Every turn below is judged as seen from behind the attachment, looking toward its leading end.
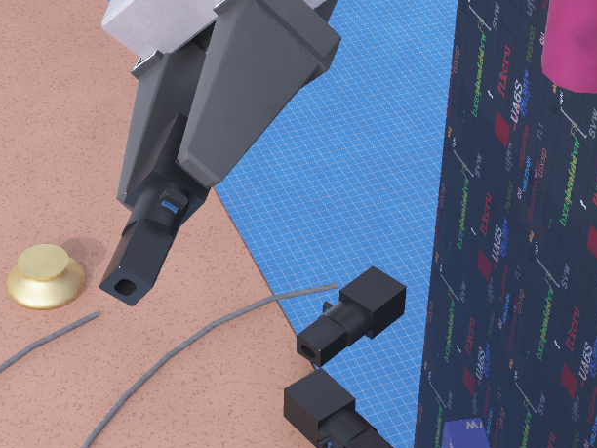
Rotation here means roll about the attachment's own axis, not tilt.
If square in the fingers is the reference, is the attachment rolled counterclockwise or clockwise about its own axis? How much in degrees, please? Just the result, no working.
clockwise, 11°
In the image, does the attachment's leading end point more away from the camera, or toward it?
toward
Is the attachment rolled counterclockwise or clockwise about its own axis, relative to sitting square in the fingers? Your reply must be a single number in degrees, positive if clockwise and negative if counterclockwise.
11
